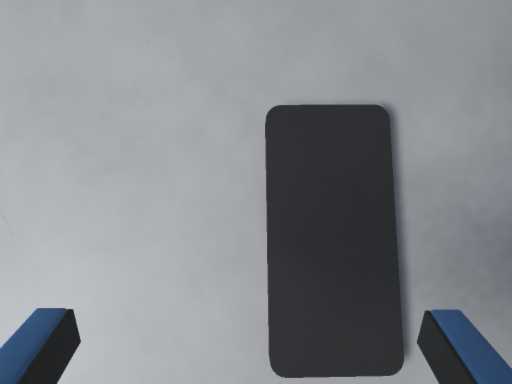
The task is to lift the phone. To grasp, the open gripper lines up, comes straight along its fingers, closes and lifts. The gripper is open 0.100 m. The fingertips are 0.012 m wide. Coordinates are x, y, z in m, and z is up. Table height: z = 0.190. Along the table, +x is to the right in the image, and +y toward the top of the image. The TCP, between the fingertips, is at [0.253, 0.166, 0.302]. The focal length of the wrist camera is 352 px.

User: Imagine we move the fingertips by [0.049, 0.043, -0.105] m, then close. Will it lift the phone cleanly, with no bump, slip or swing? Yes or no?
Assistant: Yes

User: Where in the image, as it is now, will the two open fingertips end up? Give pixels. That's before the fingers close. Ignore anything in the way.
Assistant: [248, 205] and [413, 206]

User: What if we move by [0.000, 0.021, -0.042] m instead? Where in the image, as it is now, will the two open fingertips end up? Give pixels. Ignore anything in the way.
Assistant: [129, 246] and [369, 248]

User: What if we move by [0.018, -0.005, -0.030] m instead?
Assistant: [164, 318] and [429, 319]

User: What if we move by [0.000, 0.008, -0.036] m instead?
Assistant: [123, 280] and [376, 282]

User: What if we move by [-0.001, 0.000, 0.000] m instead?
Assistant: [75, 325] and [417, 326]

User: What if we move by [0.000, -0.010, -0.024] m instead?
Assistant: [109, 336] and [389, 337]

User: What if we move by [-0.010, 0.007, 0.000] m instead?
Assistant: [43, 298] and [383, 300]

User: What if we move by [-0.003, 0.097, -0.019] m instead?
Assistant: [109, 43] and [373, 47]
